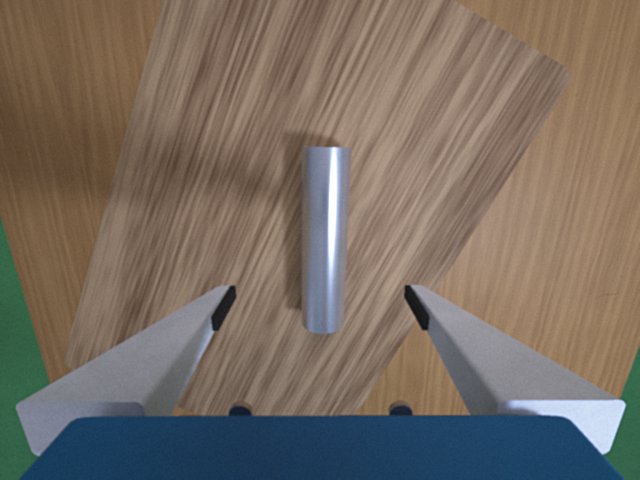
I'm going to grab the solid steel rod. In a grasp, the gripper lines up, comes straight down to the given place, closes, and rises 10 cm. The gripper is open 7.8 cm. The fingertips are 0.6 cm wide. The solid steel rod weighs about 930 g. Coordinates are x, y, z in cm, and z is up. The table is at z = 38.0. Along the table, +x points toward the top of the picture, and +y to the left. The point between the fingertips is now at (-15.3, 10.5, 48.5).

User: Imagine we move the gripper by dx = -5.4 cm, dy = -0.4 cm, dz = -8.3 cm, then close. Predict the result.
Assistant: It slips out of the fingers as they lift.

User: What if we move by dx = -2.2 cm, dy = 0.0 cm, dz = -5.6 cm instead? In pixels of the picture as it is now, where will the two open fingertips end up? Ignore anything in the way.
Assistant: (260, 282) and (379, 282)

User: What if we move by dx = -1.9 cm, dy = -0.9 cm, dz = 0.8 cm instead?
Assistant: (253, 337) and (424, 336)

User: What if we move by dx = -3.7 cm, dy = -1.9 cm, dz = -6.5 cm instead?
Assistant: (291, 296) and (403, 296)

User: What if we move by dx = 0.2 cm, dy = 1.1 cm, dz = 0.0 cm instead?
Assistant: (212, 287) and (380, 287)

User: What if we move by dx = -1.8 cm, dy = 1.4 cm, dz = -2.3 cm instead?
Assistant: (223, 303) and (364, 302)

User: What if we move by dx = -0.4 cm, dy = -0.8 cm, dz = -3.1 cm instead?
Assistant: (264, 272) and (402, 272)

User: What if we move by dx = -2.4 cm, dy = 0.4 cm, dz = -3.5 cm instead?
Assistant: (247, 301) and (378, 301)
